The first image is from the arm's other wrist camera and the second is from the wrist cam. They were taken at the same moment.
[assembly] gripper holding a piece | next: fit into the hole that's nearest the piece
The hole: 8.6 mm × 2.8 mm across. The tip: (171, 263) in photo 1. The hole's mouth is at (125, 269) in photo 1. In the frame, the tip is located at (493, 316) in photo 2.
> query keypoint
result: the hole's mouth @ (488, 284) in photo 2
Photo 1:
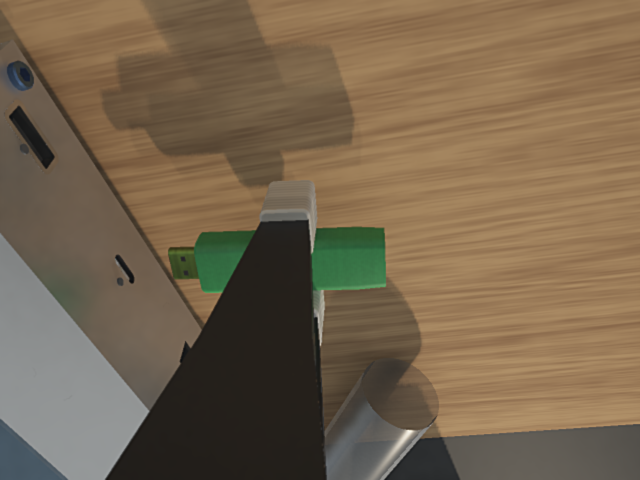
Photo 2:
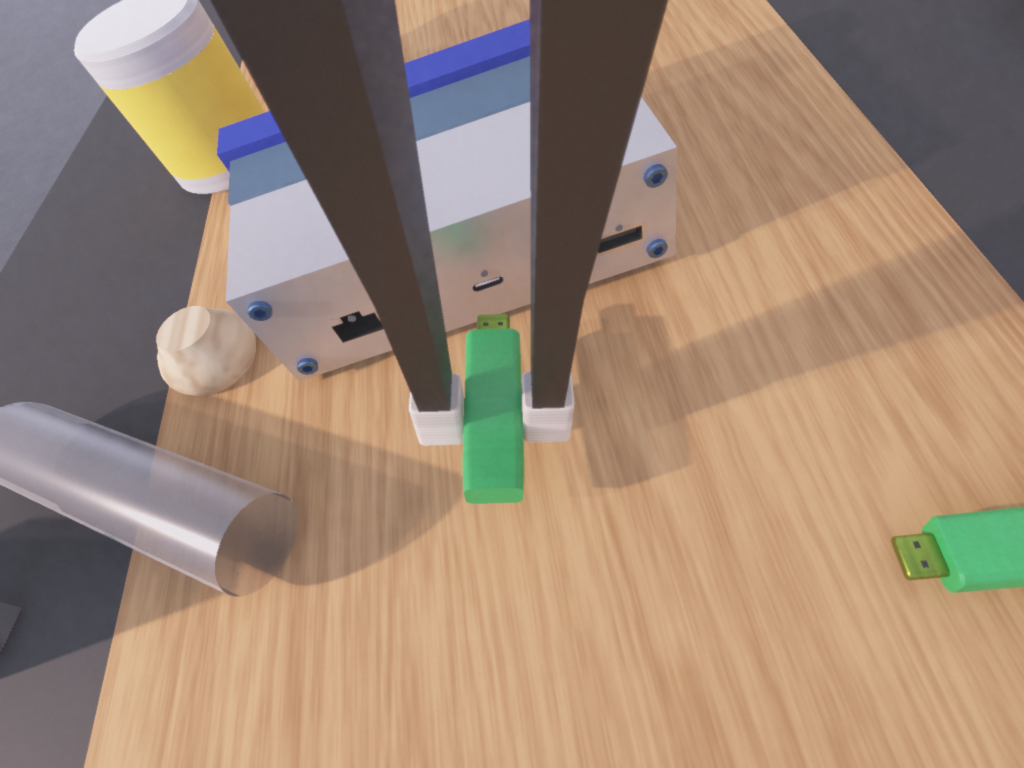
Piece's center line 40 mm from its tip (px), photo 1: (346, 258)
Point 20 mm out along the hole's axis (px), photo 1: (203, 252)
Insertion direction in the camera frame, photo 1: [-0.95, 0.20, 0.24]
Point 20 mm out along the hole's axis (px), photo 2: (505, 340)
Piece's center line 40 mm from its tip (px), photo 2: (493, 459)
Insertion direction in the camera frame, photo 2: [-0.24, -0.78, 0.58]
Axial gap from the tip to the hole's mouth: 11.6 mm
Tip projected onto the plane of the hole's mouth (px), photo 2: (483, 285)
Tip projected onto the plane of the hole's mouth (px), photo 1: (127, 273)
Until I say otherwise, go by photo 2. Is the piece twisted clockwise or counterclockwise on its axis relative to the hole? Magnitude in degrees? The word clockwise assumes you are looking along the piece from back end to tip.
Clockwise, 11°
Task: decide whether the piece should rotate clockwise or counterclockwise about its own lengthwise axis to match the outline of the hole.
Counterclockwise
